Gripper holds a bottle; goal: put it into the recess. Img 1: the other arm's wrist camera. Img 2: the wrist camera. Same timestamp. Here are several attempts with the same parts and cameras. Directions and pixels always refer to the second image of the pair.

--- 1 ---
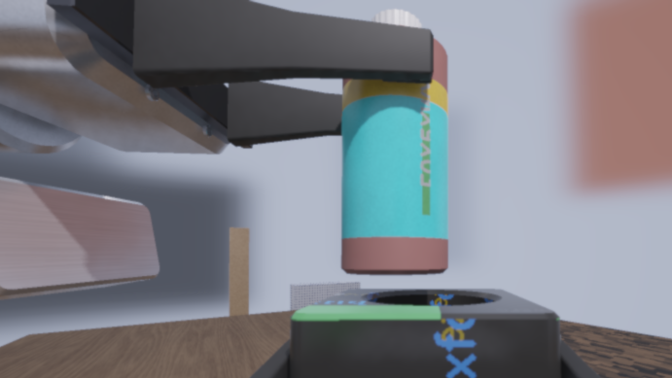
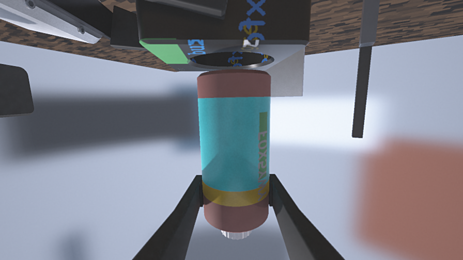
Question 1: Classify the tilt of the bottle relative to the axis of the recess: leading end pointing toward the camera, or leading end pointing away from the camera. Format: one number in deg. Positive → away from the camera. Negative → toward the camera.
0
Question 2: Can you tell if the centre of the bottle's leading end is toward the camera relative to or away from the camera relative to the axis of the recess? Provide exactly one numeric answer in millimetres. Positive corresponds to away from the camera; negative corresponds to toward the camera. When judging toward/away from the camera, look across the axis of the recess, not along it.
-14.3
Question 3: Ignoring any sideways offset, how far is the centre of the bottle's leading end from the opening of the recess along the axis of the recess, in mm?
9.3 mm

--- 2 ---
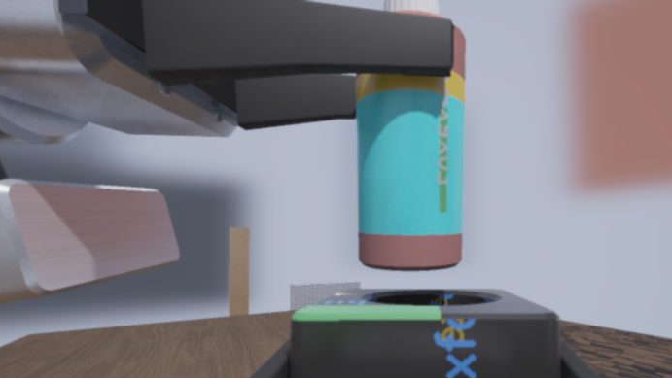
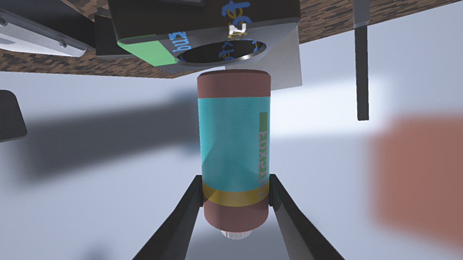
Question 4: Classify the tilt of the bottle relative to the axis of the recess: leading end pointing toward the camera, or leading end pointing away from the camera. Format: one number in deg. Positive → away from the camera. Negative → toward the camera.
0
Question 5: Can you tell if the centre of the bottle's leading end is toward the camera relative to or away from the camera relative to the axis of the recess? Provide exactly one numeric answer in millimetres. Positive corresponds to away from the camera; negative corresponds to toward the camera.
-8.0
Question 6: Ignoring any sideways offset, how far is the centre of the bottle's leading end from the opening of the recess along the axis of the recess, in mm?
12.9 mm

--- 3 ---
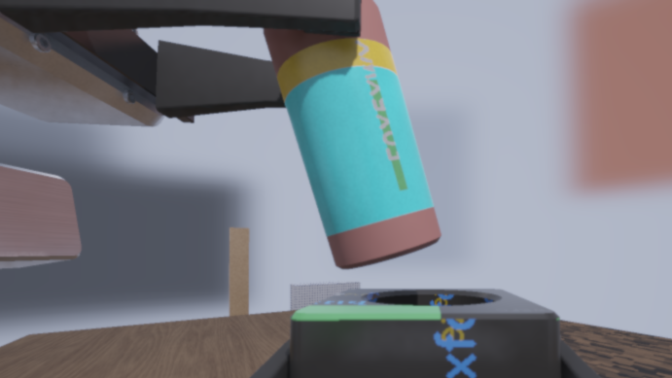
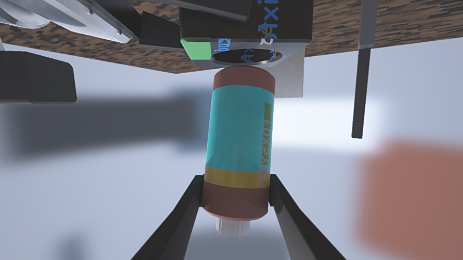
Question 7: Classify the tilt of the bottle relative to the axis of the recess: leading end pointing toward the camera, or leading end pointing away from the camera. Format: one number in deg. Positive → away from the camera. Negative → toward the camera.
17
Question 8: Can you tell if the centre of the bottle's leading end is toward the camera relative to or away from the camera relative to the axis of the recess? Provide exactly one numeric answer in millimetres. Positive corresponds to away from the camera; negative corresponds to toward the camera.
-16.3
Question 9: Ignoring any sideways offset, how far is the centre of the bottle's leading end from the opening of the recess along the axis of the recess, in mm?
16.7 mm
